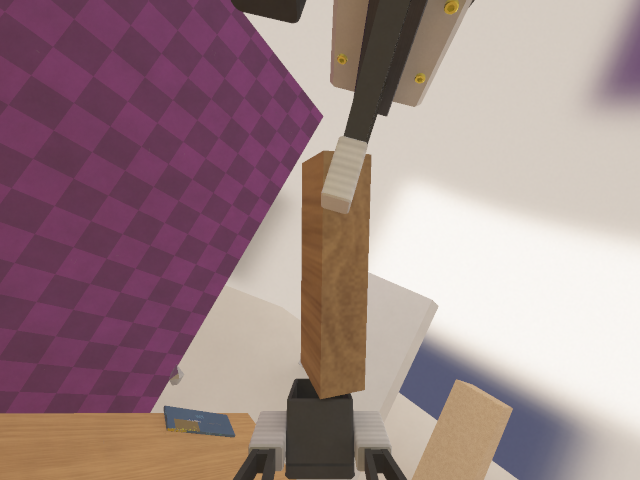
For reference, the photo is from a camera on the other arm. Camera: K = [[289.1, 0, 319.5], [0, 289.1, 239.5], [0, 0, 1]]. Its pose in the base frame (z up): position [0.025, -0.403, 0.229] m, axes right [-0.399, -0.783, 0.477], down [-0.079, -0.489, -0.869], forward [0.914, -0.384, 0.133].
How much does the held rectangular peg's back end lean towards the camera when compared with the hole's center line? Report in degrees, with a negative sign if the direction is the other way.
19

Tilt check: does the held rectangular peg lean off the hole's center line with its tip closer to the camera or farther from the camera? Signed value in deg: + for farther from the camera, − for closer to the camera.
19

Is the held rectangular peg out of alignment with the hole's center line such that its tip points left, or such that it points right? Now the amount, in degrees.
left, 1 degree

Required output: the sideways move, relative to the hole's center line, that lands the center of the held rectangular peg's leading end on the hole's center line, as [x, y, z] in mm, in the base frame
[5.7, 0.8, -2.2]

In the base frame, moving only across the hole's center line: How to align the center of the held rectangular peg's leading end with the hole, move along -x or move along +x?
+x

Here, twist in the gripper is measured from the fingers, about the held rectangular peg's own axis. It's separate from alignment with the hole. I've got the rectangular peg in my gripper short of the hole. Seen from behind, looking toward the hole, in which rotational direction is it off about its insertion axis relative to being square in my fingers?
Counter-clockwise

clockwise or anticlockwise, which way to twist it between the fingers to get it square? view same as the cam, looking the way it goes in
clockwise

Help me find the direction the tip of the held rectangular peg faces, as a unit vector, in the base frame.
[0.01, -0.51, -0.86]

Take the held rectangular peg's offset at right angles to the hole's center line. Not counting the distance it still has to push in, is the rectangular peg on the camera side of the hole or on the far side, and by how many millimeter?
On the camera side, 4.7 mm.

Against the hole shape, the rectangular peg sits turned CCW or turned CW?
CCW

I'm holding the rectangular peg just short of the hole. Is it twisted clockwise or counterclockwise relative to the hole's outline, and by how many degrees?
Counterclockwise, 19 degrees.
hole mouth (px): [319, 387]
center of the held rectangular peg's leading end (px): [330, 375]
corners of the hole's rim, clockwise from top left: [297, 379], [342, 379], [348, 398], [291, 398]
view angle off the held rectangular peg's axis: 60 degrees
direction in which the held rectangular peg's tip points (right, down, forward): [-0.01, 1.00, 0.09]
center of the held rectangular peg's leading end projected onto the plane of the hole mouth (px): [330, 391]
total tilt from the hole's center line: 19 degrees
